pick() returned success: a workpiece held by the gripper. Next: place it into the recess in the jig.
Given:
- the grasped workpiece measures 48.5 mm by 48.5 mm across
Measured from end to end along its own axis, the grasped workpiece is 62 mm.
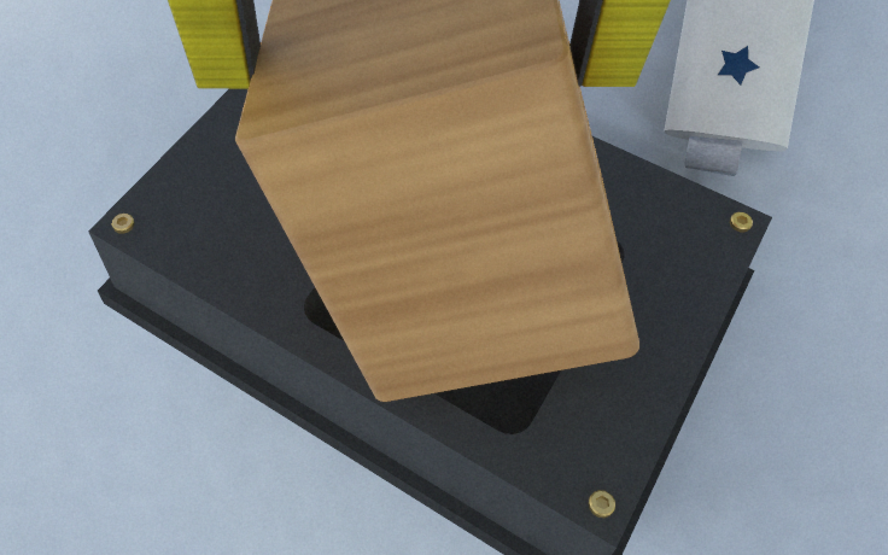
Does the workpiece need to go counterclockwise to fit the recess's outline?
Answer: No
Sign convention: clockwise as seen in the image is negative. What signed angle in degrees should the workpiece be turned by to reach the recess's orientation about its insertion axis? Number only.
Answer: -33
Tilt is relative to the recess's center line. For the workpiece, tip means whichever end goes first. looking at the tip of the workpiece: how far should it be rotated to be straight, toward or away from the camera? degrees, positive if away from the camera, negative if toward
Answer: +11°
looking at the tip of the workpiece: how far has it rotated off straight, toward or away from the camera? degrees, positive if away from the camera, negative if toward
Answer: -11°
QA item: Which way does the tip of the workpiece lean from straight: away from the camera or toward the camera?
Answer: The tip leans 11° toward the camera.
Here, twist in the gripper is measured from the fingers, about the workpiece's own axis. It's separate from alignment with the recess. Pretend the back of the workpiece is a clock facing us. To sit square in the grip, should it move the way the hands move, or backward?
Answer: It should move backward, 2°.
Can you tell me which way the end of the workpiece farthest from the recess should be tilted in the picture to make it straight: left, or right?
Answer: Right
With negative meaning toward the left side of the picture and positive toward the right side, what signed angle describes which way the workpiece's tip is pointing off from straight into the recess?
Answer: +21°
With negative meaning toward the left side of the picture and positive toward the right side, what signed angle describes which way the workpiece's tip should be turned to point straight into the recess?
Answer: -21°
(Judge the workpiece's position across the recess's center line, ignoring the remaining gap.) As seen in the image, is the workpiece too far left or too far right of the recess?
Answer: Too far right
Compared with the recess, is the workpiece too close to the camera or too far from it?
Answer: Too close
